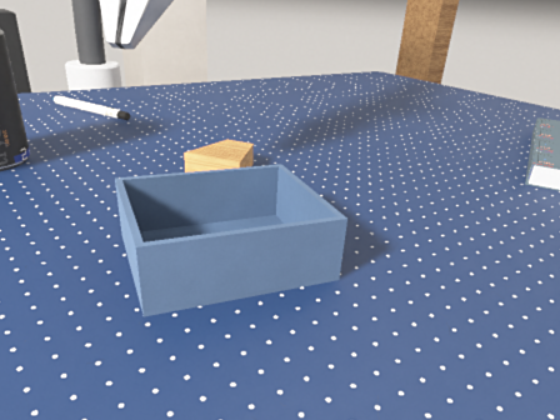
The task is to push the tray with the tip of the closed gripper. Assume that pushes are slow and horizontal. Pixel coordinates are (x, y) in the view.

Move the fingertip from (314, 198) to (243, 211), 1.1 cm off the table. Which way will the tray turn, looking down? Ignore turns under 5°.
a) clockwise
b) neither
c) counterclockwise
c
